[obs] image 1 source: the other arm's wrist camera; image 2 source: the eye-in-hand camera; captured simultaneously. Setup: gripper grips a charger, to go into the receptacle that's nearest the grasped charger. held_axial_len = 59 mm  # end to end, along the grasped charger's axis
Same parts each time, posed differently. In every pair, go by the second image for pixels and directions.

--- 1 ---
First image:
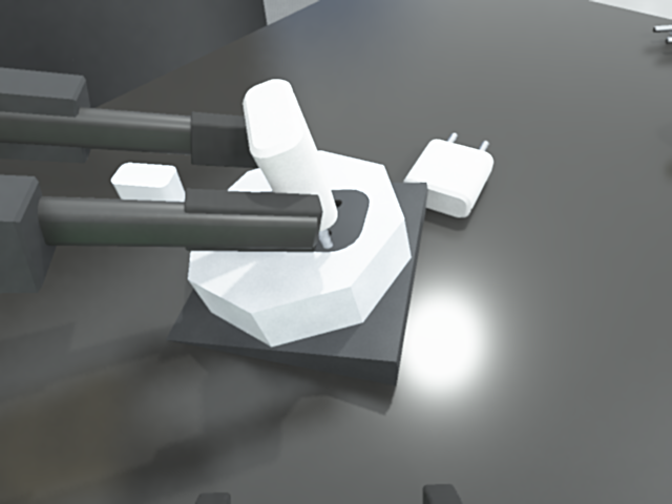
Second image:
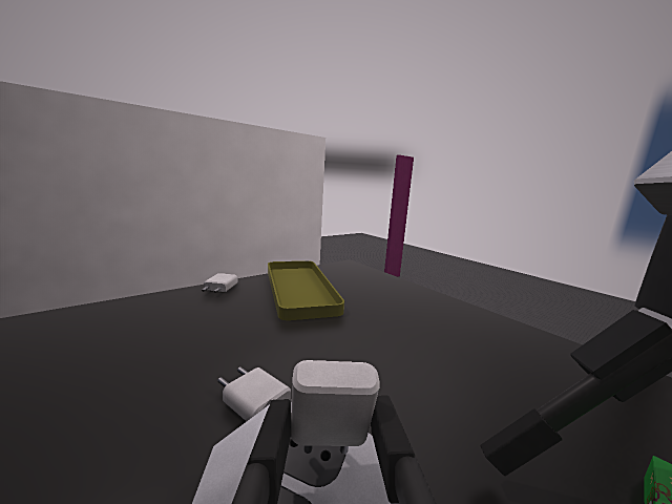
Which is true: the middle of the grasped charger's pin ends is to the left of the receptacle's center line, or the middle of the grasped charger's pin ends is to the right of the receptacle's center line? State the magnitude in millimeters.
right, 8.7 mm
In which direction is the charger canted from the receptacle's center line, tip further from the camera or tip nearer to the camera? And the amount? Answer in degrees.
further, 4°
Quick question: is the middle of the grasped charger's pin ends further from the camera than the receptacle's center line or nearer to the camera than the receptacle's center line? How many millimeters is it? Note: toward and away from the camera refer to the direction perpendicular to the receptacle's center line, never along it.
nearer, 4.3 mm
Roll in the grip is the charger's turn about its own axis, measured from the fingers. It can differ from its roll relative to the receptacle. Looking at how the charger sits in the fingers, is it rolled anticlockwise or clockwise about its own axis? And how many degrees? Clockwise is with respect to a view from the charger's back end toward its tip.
0°
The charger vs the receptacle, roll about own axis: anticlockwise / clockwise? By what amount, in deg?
anticlockwise, 25°
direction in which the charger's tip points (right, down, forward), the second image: [-0.10, 0.88, 0.46]

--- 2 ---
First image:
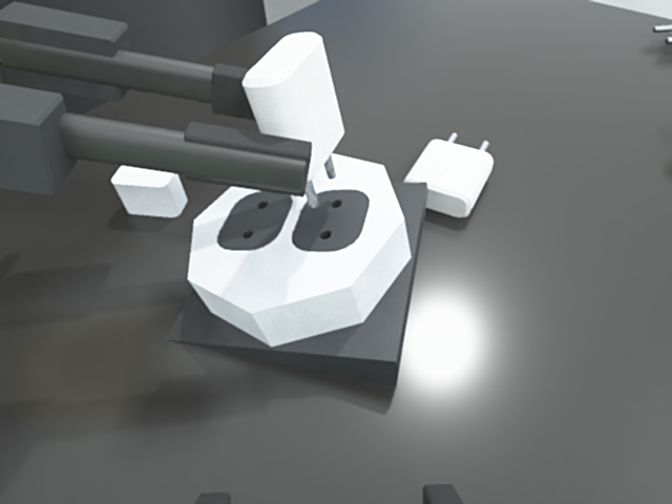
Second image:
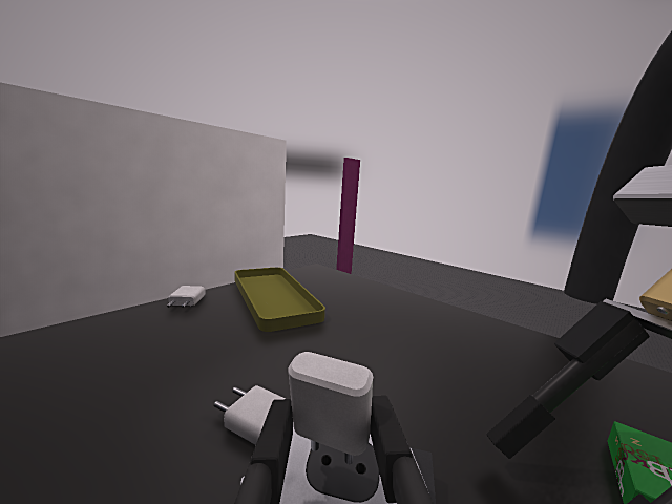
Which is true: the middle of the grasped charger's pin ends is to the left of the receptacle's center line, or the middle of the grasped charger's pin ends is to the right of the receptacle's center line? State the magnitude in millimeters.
left, 6.4 mm
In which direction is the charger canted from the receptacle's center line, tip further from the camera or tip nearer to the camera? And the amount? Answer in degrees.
0°
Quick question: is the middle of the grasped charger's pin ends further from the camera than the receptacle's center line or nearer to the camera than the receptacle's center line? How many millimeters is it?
nearer, 1.2 mm
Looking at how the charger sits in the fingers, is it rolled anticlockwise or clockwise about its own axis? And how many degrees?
clockwise, 23°
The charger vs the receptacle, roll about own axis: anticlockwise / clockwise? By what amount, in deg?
clockwise, 8°
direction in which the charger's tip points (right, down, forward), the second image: [0.01, 0.92, 0.40]

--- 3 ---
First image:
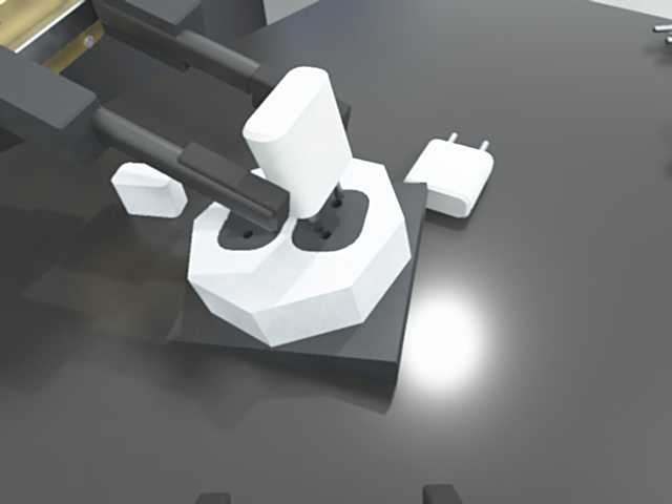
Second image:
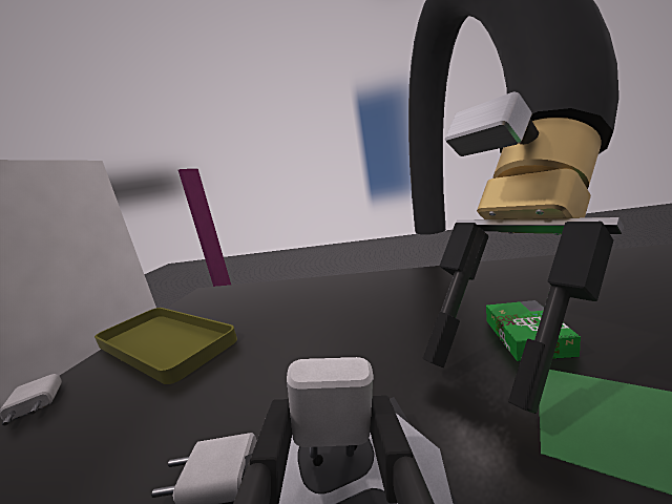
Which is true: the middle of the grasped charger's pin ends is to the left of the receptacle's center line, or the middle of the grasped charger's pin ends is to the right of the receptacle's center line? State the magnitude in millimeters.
left, 1.9 mm
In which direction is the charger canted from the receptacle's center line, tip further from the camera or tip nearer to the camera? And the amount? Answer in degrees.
nearer, 1°
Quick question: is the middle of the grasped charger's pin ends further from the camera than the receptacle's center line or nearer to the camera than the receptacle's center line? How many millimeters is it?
nearer, 0.6 mm
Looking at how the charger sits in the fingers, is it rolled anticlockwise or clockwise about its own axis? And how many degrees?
0°
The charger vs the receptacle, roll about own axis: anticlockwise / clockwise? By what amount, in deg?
clockwise, 16°
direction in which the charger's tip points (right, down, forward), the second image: [0.01, 0.92, 0.40]
